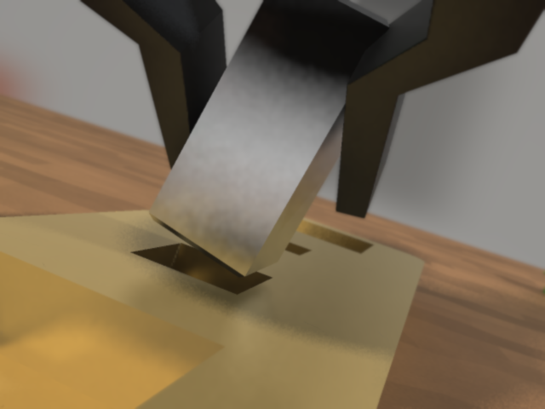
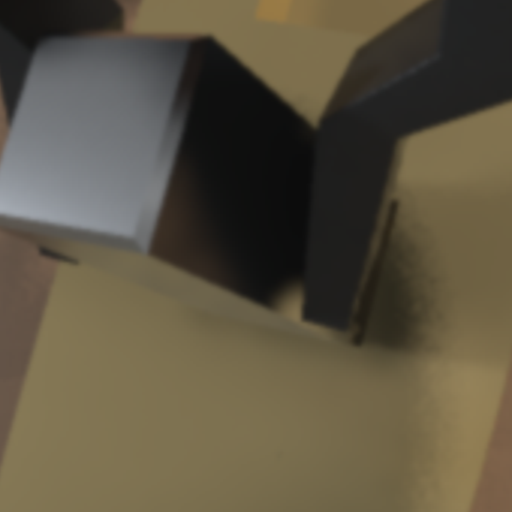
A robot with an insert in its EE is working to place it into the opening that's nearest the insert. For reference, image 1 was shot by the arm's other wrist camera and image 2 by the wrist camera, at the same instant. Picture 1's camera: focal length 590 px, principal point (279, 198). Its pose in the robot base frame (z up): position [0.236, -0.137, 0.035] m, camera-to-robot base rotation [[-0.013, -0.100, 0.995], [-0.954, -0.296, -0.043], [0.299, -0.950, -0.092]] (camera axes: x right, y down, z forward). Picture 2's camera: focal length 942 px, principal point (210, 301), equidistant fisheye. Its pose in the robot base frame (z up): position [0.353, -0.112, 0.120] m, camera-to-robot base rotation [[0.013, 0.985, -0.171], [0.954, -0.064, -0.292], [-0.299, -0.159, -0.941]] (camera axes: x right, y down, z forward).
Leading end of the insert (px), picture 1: (214, 243)
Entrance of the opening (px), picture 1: (206, 265)
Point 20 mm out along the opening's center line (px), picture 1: (242, 145)
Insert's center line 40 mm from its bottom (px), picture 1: (341, 18)
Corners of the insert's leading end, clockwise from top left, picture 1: (153, 220), (195, 216), (269, 264), (238, 277)
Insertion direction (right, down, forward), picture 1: [-0.30, 0.95, 0.09]
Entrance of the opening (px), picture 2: (308, 256)
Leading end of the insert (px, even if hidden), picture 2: (300, 256)
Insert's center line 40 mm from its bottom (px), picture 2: (92, 133)
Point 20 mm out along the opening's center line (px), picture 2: (268, 214)
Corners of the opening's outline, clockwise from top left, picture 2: (258, 170), (399, 200), (361, 347), (219, 310)
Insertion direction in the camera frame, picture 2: [0.30, 0.16, 0.94]
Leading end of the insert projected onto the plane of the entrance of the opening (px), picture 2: (306, 263)
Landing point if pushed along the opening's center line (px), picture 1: (208, 265)
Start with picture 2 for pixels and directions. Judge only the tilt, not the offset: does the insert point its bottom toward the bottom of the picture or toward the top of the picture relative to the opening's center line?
Down
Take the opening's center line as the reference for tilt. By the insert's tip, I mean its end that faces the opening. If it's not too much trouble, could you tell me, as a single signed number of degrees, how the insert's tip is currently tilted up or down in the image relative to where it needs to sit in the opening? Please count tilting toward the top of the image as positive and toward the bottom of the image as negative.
-3.6°
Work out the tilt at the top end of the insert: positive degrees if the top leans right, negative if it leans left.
-12.3°
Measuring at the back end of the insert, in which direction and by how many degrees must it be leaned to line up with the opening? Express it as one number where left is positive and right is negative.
-12.3°
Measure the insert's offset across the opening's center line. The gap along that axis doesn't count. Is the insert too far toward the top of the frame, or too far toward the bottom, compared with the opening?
Too far toward the bottom
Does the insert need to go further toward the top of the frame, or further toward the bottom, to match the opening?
Further toward the top
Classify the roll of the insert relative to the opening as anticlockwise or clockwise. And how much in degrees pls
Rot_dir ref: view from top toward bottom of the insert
Anticlockwise, 0.8°
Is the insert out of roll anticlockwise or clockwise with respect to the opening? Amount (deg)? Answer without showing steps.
Anticlockwise, 0.8°
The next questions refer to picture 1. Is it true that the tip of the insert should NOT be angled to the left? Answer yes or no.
yes
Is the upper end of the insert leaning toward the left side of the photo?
No
